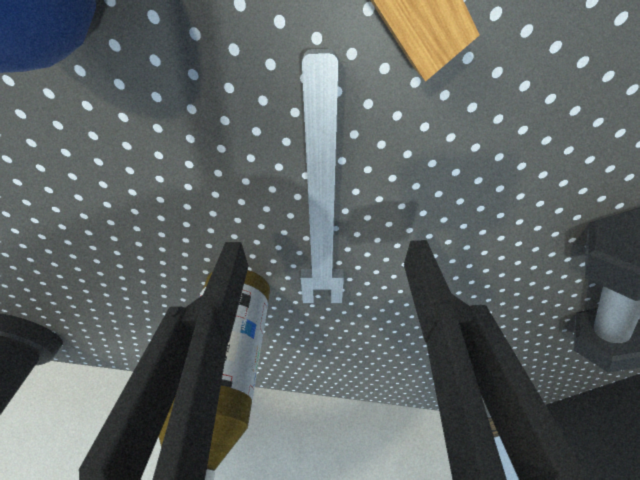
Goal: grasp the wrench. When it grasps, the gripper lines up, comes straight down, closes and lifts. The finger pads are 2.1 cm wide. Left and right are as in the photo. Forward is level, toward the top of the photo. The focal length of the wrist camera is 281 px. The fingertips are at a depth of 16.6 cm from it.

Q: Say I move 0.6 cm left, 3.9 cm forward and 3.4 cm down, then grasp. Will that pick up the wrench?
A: Yes.
